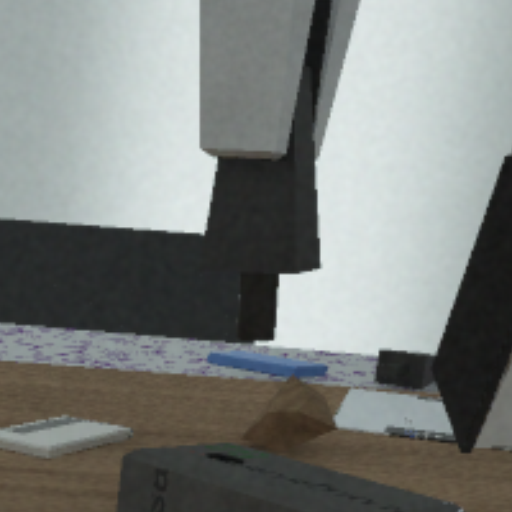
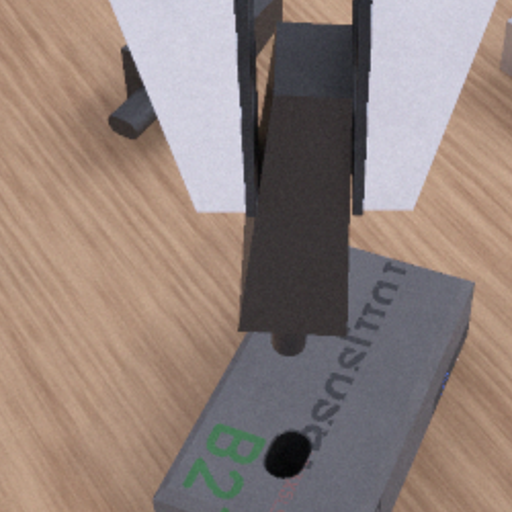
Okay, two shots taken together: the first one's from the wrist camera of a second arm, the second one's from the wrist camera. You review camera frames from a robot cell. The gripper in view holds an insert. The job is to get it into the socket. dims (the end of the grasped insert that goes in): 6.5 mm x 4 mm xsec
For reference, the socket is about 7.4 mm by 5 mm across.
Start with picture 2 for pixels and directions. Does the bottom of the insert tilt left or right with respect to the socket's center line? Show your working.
Bottom at (288, 335)
30 mm back along its center line: (304, 157)
If it were straight, that would be at (284, 144)
The difference has a component of 19.7 px right
At about 10.01 px/mm, that's 19.7 / 10.01 = 2.0 mm
Its upper end leans asin(2.0 / 30) = 4° that way, so its bottom points left
So: left
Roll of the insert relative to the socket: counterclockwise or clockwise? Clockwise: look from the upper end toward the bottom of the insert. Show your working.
Across its bottom, its midline runs from (271, 334) to (305, 336)
Matched to the socket, that would run from (273, 329) to (304, 341)
So it's rolled about 21° counterclockwise
So: counterclockwise
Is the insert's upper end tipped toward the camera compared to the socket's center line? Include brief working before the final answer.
If it were straight, the insert would be seen about 40° from end-on
It's seen about 36° from end-on
Its upper end leans 40 - 36 = 4° toward the camera, so its bottom points away from the camera
So: yes
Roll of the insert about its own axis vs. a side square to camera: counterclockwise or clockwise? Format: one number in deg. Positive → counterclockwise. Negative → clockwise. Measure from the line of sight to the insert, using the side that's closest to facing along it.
3
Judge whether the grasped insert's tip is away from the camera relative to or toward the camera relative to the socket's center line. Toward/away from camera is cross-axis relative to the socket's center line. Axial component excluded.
away
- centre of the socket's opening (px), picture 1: (225, 458)
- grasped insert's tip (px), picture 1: (255, 339)
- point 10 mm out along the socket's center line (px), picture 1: (233, 401)
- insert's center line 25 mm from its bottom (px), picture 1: (264, 184)
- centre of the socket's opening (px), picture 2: (287, 453)
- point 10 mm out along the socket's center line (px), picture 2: (286, 407)
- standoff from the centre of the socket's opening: 20.9 mm
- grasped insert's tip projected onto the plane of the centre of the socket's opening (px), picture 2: (291, 438)
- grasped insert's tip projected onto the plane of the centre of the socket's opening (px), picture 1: (238, 460)
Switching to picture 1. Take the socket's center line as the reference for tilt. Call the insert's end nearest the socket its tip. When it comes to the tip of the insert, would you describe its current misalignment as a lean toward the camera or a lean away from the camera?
Away
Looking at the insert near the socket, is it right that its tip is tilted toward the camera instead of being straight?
No
